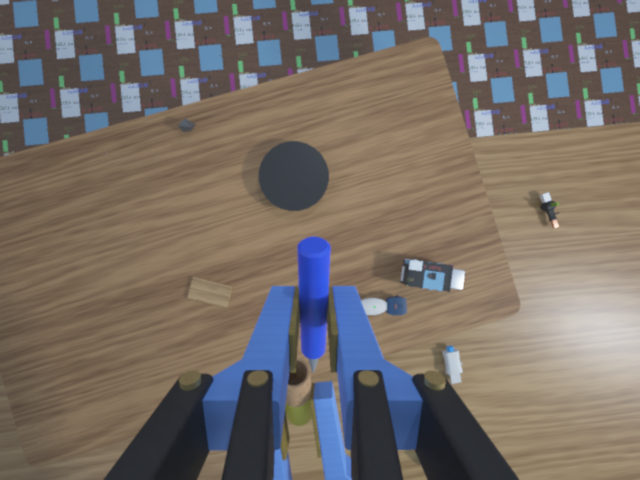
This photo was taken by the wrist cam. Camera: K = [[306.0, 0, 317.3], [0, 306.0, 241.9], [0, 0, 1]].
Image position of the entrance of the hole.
(294, 372)
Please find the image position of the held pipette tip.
(313, 371)
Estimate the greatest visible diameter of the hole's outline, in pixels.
27 px
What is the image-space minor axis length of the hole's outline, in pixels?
25 px
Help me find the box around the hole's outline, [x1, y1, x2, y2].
[280, 360, 307, 385]
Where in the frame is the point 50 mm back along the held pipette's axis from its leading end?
(313, 302)
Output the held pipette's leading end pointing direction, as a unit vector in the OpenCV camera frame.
[-0.01, 0.78, 0.62]
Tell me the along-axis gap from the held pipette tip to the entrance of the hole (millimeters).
1.7 mm
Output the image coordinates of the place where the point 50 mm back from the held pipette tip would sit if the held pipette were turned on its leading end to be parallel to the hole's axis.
(308, 303)
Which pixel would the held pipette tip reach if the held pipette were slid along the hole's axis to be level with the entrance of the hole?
(313, 372)
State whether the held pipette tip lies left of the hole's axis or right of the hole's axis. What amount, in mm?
right, 9.3 mm
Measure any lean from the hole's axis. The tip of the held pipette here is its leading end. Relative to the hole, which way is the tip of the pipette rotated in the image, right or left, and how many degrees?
Left, 2 degrees
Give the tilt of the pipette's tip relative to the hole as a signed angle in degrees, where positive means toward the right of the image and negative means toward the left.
-2°
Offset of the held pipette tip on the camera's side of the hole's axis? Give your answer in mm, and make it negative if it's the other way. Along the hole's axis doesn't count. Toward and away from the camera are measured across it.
1.7
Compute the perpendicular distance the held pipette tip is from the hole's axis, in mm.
9.5 mm
